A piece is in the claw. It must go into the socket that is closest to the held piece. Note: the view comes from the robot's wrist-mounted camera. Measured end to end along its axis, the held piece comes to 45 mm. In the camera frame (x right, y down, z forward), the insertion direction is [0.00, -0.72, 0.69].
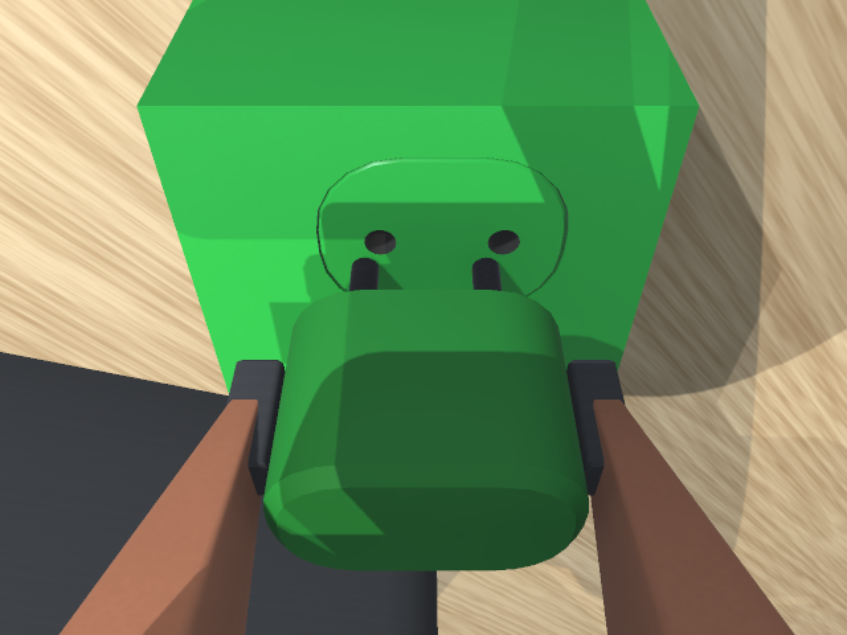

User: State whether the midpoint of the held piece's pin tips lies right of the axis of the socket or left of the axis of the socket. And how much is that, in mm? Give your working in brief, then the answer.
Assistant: Leading end at [425, 265], socket at [442, 242]
Gap along the axis ≈ 0.2 mm
Pushed straight in, it lands at [425, 265]
Its miss has a component of 17.0 px left
Scale that way ≈ 6.41 px/mm
Offset = 17.0 / 6.41 = 2.7 mm
So: 2.7 mm left
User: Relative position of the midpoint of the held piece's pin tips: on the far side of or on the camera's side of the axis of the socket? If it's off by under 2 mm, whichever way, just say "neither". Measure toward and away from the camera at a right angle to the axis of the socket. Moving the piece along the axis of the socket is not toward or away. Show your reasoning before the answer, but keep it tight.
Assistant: Leading end at [425, 265], socket at [442, 242]
Gap along the axis ≈ 0.2 mm
Pushed straight in, it lands at [425, 265]
Its miss has a component of 22.5 px away from the camera
Scale that way ≈ 4.83 px/mm
Offset = 22.5 / 4.83 = 4.7 mm
So: far side
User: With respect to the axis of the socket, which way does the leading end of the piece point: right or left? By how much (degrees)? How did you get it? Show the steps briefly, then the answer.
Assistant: Leading end at [425, 265]
30 mm back along its center line: [425, 422]
If it were straight, that would be at [425, 421]
The difference has a component of 0.0 px left
At about 7.72 px/mm, that's 0.0 / 7.72 = 0.0 mm
Its tail end leans asin(0.0 / 30) = 0° that way
So: 0 degrees
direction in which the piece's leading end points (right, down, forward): [0.00, -0.72, 0.69]
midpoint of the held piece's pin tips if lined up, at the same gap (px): [442, 243]
